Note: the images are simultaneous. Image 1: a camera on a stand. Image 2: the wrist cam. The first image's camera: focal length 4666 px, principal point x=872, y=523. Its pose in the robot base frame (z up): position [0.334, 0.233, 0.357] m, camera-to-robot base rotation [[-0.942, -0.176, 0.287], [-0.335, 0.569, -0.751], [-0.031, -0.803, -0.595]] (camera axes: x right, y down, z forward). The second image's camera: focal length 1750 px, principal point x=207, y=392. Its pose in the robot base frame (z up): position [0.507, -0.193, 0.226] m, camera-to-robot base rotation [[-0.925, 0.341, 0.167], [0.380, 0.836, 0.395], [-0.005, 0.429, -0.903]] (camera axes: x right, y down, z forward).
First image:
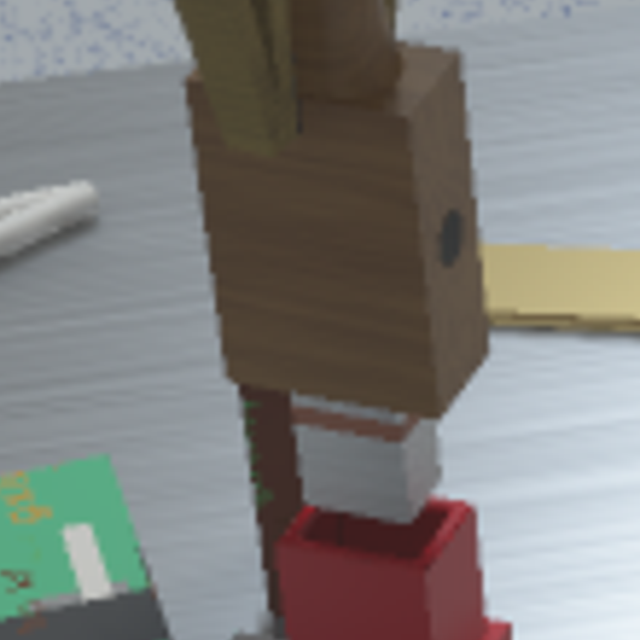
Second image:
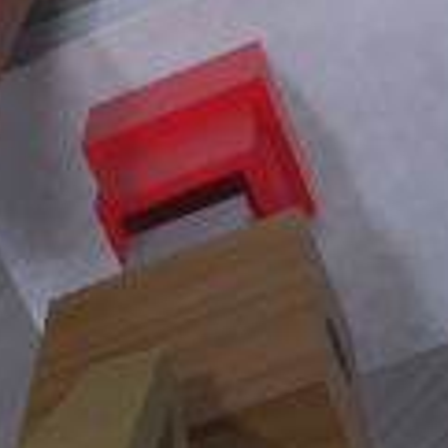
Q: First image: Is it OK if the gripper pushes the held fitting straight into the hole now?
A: Yes. It's lined up and straight, so push it straight in.

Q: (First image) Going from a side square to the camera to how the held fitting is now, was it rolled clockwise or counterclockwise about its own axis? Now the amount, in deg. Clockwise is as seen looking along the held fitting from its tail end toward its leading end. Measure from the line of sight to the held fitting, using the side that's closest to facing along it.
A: clockwise, 28 degrees
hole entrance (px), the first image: x=375, y=522
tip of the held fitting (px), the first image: x=373, y=494
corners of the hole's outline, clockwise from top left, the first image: x=335, y=486, x=450, y=508, x=415, y=558, x=299, y=535
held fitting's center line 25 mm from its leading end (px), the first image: x=351, y=304
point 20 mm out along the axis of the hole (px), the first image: x=357, y=372
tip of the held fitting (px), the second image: x=201, y=249
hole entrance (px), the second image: x=198, y=236
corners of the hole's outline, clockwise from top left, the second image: x=119, y=220, x=243, y=172, x=276, y=251, x=155, y=298
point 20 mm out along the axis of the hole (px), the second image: x=196, y=310
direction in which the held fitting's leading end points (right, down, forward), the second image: [0.00, -0.43, 0.90]
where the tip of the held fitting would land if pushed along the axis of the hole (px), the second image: x=202, y=236
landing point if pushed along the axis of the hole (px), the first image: x=377, y=523

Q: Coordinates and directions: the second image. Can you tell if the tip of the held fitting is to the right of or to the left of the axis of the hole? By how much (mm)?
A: right, 0.4 mm
